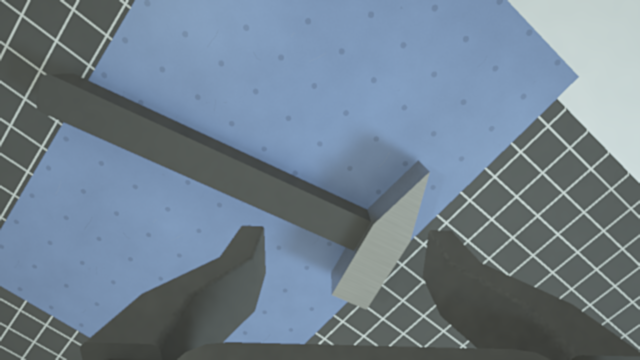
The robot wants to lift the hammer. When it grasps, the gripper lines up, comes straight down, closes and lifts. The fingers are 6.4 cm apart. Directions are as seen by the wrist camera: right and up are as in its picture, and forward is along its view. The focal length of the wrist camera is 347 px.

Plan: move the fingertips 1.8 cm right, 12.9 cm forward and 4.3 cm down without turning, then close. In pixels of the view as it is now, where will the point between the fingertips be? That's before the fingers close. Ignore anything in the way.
[356, 273]

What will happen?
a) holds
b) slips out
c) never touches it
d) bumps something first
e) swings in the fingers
e

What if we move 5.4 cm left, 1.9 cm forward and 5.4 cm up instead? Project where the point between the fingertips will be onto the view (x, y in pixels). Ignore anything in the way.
[222, 125]

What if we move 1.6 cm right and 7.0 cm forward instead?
[362, 228]

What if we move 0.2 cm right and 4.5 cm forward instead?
[343, 235]

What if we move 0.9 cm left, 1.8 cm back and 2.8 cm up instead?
[322, 182]
